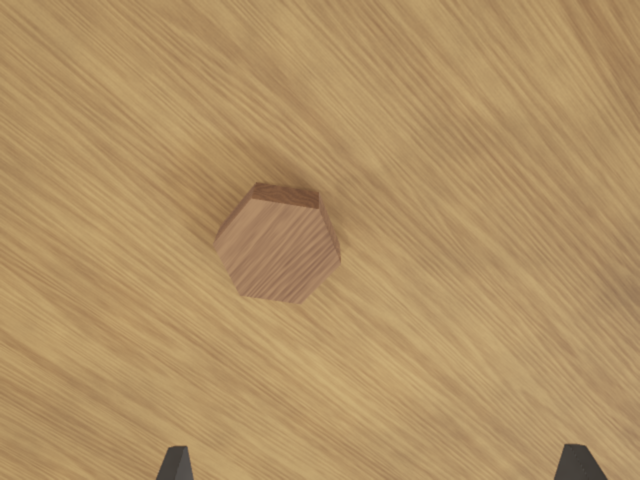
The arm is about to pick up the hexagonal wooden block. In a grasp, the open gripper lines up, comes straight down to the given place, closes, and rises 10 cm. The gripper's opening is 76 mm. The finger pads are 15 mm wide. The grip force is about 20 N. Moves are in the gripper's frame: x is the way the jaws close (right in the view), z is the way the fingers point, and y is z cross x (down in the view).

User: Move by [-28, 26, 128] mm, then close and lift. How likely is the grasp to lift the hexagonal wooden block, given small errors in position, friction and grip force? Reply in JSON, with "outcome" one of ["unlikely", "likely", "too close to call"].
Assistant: {"outcome": "likely"}
